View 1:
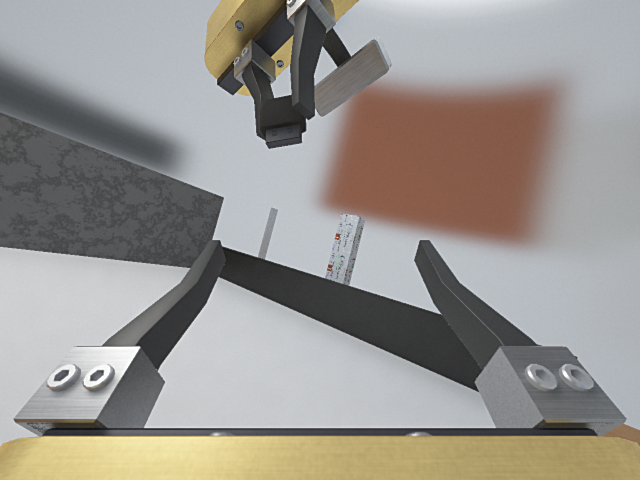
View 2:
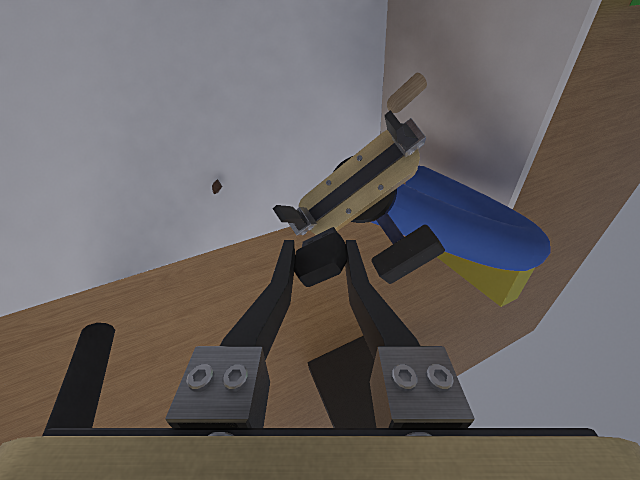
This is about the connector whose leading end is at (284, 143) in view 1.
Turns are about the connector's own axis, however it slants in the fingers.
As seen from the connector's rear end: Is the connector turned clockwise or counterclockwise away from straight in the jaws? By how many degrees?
30° counterclockwise
